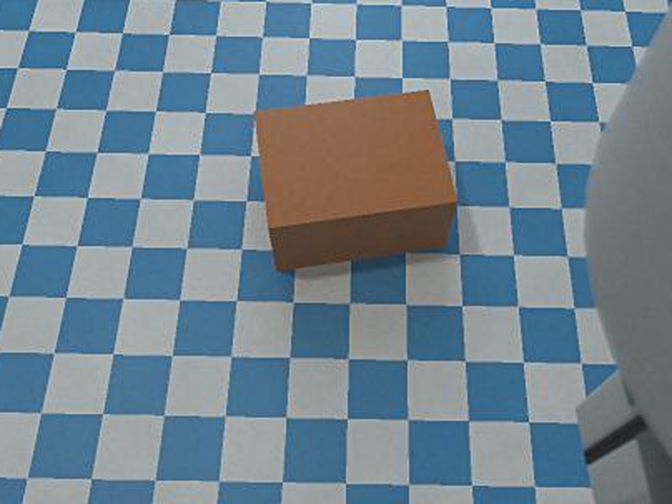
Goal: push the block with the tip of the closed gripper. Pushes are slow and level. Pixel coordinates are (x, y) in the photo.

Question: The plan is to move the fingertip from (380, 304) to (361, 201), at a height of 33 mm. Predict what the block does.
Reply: It slides along with almost no turn.
